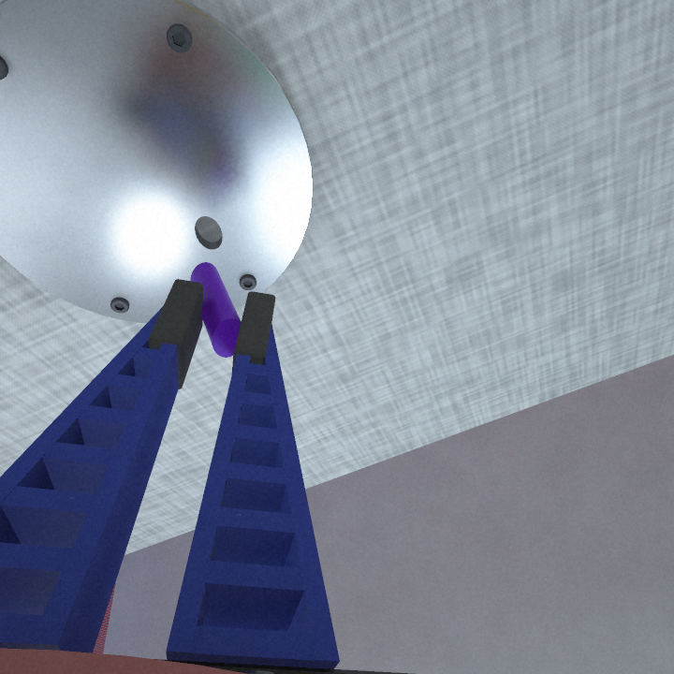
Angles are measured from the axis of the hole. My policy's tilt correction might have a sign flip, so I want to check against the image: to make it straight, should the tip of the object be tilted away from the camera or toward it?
The tip should be tilted toward the camera.
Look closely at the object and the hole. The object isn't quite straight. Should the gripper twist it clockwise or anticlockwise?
anticlockwise
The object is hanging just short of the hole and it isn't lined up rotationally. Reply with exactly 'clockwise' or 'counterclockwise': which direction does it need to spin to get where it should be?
counterclockwise
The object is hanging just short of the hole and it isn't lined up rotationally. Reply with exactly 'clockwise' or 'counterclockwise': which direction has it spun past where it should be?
clockwise
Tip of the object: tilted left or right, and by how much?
Left by 14°
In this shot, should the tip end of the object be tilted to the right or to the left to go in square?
It should be tilted to the right.
